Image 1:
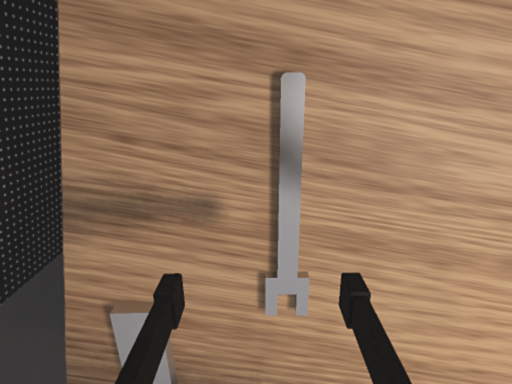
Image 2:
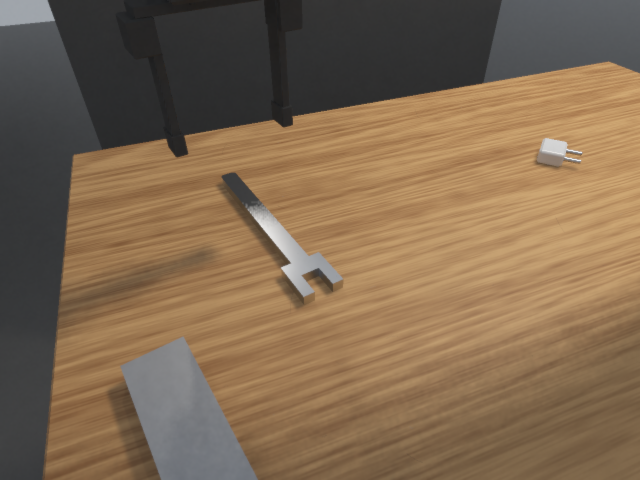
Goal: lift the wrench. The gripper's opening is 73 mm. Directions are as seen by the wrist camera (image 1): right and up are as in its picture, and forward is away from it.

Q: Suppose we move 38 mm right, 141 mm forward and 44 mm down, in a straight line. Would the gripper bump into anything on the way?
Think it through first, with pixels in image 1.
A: Path of the gripper's tip: [261, 289] to [300, 289]
Height above the table: 100 mm to -20 mm
After 129 mm, a finger hits the table at [342, 281].
Answer: Yes
